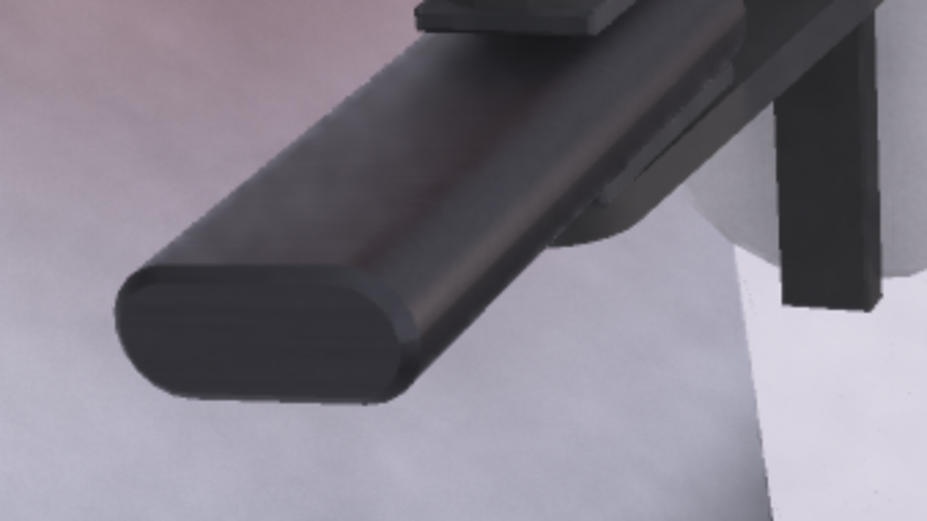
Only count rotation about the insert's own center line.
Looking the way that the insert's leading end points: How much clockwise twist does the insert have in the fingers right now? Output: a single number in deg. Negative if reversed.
5
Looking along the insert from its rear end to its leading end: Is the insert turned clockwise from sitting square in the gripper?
yes
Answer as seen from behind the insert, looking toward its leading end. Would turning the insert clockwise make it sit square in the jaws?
no
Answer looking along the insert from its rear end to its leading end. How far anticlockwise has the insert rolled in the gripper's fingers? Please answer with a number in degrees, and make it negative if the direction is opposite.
-5
